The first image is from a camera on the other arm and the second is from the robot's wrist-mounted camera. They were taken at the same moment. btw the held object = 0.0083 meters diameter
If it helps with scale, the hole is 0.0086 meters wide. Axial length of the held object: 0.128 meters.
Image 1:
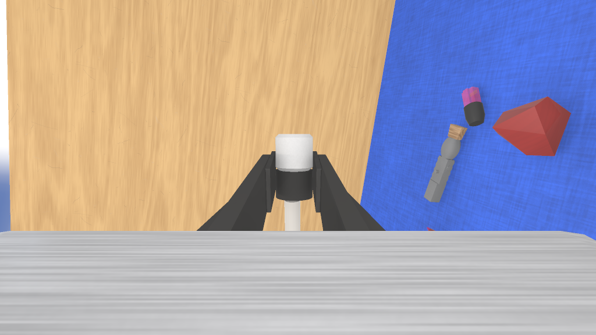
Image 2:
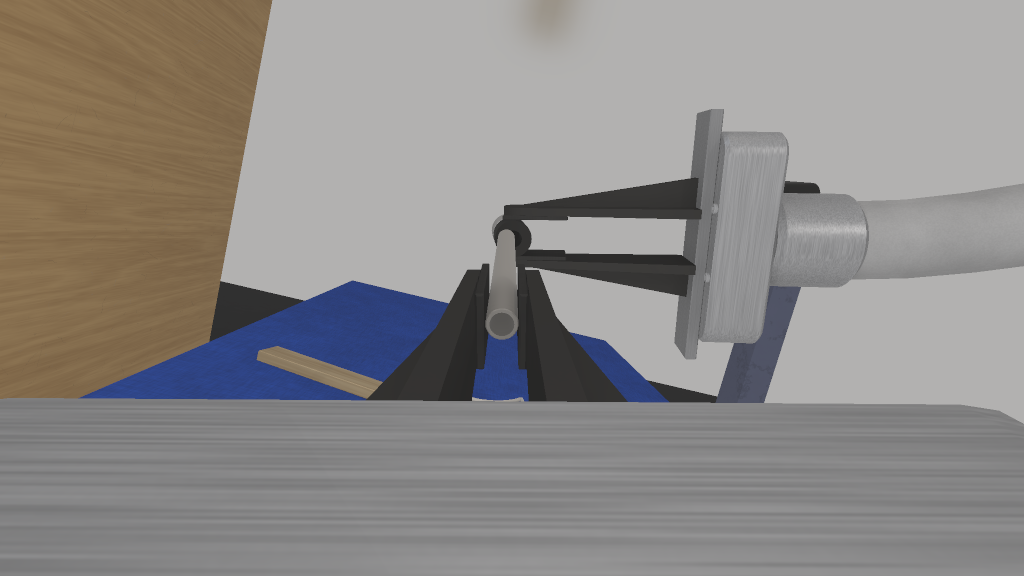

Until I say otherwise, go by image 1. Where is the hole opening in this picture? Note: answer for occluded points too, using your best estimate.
[294, 196]

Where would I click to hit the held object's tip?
[292, 199]

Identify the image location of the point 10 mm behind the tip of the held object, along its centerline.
[292, 217]

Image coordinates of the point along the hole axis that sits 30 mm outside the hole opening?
[294, 253]

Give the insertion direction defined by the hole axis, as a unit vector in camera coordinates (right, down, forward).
[0.00, -0.99, -0.12]

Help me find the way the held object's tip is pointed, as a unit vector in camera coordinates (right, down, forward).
[-0.01, -0.98, -0.21]

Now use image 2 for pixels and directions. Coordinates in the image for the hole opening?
[513, 239]

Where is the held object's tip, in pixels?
[506, 237]

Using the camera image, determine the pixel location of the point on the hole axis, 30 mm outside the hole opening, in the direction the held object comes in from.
[519, 250]

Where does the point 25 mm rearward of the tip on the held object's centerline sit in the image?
[505, 247]

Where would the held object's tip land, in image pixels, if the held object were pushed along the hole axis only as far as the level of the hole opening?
[505, 236]

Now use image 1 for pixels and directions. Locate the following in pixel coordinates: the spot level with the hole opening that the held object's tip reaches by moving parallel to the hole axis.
[292, 195]

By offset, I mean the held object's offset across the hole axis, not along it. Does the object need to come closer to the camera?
Yes.

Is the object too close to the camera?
No.

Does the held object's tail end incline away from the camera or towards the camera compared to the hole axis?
away
